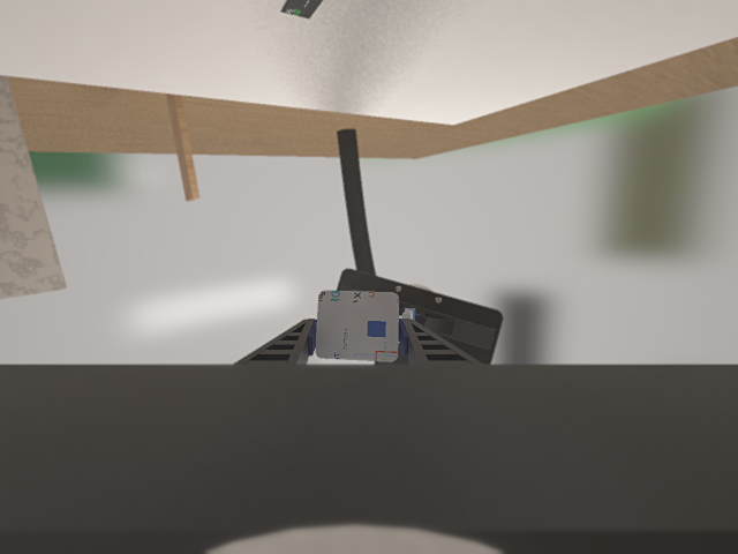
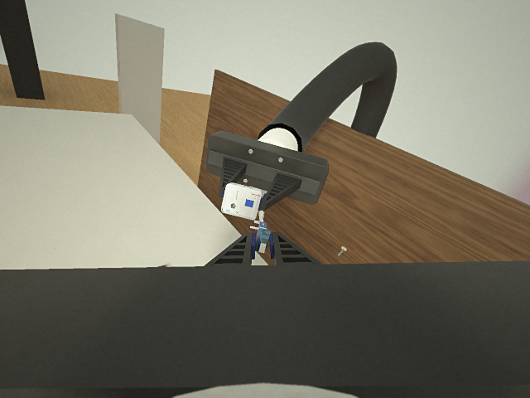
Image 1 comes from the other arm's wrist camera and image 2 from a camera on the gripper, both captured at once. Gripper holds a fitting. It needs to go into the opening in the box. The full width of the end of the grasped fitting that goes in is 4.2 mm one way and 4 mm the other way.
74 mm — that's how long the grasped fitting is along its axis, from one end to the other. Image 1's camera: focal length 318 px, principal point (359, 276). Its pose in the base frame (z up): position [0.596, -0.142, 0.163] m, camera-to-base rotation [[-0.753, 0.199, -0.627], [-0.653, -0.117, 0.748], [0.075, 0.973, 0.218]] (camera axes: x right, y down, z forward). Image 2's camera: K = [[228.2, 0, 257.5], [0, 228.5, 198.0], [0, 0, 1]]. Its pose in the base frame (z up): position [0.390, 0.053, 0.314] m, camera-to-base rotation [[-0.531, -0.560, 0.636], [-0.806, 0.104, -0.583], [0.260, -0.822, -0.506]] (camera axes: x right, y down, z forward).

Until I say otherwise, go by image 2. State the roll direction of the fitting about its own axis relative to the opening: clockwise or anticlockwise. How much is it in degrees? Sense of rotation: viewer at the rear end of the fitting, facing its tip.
Can't tell exactly from this view: probably between 4° clockwise and 23° anticlockwise. A closer look or another angle would help.

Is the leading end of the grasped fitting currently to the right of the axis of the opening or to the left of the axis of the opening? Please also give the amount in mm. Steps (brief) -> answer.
Tip at (261, 212), opening at (233, 206)
Gap along the axis ≈ 0.9 mm
Pushed straight in, it lands at (261, 212)
Its miss has a component of 28.1 px to the right
Scale that way ≈ 1.2 px/mm
Offset = 28.1 / 1.2 = 23.4 mm
Final answer: Right, 23.4 mm

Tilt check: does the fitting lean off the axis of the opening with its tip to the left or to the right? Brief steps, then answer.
Tip at (261, 212)
50 mm back along its center line: (261, 232)
If it were straight, that would be at (256, 229)
The difference has a component of 5.8 px to the right
At about 1.65 px/mm, that's 5.8 / 1.65 = 3.5 mm
Its rear end leans asin(3.5 / 50) = 4° that way, so its tip points to the left
Final answer: Left

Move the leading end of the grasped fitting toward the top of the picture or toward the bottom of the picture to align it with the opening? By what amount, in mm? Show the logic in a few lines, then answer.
Tip at (261, 212), opening at (233, 206)
Gap along the axis ≈ 0.9 mm
Pushed straight in, it lands at (261, 212)
Its miss has a component of 6.2 px toward the bottom of the picture
Scale that way ≈ 1.19 px/mm
Offset = 6.2 / 1.19 = 5.2 mm
Final answer: Up, 5.2 mm

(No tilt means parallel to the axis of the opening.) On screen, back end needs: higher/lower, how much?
Higher, 2°

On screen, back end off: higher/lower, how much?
Lower, 2°
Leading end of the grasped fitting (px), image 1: (406, 317)
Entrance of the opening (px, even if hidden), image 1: (349, 314)
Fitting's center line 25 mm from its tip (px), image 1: (408, 317)
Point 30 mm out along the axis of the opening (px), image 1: (357, 316)
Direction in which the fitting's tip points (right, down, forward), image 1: [-0.18, -0.13, -0.97]
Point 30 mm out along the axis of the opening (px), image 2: (225, 213)
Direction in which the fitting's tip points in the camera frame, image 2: [0.01, -0.18, 0.98]
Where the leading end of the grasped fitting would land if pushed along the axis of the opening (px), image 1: (406, 317)
